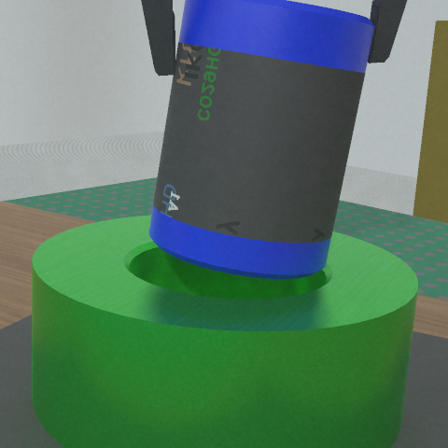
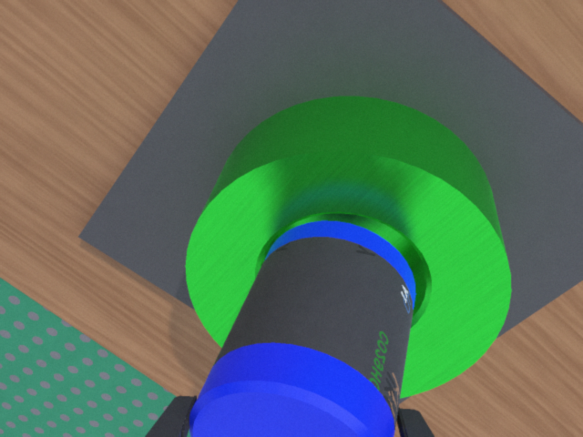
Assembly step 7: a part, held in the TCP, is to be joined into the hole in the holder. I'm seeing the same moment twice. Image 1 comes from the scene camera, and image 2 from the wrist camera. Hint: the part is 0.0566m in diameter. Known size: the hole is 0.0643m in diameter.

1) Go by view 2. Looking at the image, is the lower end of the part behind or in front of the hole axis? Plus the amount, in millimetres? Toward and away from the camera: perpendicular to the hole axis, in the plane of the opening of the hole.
in front, 7.0 mm
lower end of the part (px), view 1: (236, 251)
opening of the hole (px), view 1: (227, 263)
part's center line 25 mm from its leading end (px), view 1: (249, 175)
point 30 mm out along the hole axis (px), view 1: (233, 173)
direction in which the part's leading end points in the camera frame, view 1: [-0.16, 0.97, 0.21]
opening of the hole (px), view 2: (341, 285)
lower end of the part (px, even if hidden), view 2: (338, 281)
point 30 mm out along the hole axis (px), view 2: (334, 341)
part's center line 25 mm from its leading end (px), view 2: (324, 327)
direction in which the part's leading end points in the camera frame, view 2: [0.26, -0.55, 0.79]
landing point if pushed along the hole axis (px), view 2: (340, 271)
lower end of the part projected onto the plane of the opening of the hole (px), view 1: (234, 270)
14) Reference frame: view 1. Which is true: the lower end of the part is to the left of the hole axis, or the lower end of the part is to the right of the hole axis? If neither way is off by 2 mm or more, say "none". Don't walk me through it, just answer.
right
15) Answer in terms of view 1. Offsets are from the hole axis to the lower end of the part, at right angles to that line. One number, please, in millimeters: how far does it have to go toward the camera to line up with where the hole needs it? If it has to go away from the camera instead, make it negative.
-6.7 mm
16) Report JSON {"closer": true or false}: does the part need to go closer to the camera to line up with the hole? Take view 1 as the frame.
{"closer": false}
